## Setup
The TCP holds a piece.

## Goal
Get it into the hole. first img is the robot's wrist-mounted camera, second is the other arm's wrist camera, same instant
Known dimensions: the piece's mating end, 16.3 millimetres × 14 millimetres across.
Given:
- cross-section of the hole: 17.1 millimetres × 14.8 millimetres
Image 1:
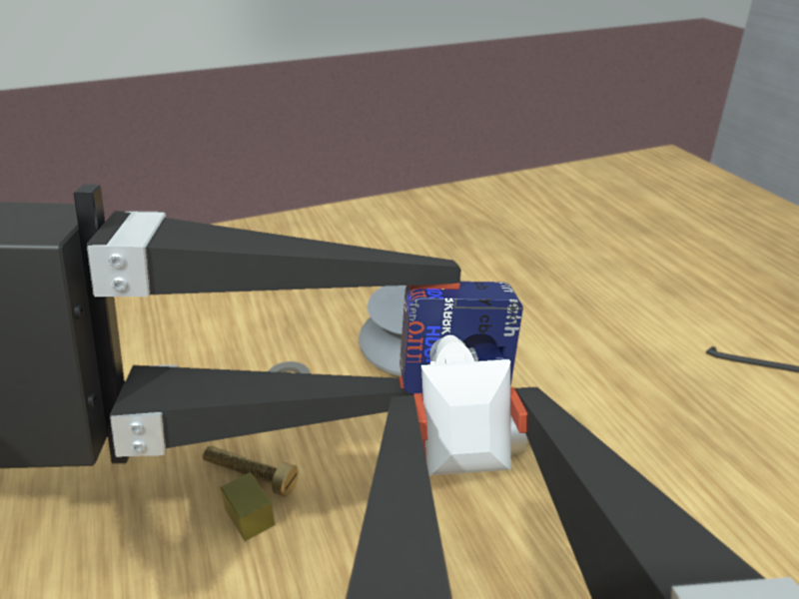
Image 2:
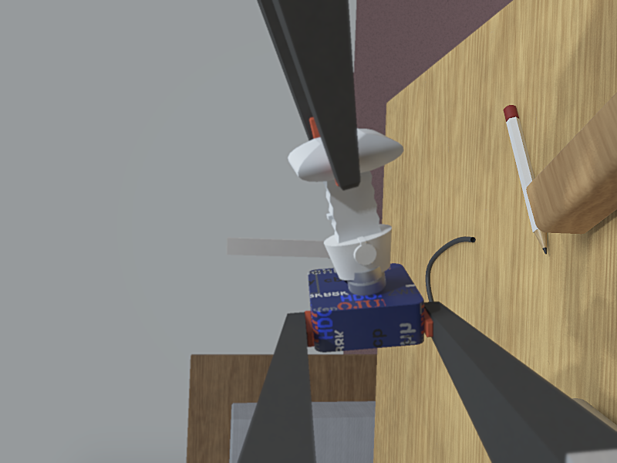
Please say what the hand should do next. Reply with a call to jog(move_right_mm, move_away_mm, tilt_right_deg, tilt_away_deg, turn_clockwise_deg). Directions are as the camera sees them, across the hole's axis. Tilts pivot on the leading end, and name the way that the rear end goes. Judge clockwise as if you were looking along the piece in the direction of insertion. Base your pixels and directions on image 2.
jog(-1.4, 11.3, 8, 5, 6)
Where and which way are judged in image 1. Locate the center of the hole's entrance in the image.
[478, 353]
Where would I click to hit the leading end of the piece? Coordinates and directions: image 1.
[448, 354]
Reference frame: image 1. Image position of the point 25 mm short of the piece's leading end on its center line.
[456, 382]
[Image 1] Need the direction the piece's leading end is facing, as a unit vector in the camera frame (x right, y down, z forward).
[-0.04, -0.28, 0.96]
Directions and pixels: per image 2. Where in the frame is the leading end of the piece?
[367, 286]
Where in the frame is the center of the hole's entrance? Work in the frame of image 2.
[363, 278]
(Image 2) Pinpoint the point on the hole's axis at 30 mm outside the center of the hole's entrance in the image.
[360, 204]
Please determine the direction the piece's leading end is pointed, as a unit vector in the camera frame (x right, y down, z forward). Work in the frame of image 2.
[0.20, 0.92, 0.35]
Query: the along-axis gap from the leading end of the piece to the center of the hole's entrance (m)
0.0012
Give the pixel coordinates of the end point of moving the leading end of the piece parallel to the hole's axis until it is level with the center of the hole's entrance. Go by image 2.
[367, 289]
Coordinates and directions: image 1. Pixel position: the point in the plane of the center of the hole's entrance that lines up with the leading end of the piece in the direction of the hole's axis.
[448, 352]
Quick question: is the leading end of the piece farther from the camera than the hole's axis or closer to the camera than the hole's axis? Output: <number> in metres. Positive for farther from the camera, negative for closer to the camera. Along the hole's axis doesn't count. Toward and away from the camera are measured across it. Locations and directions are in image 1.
-0.0047
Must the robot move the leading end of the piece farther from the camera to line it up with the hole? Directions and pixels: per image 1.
Yes
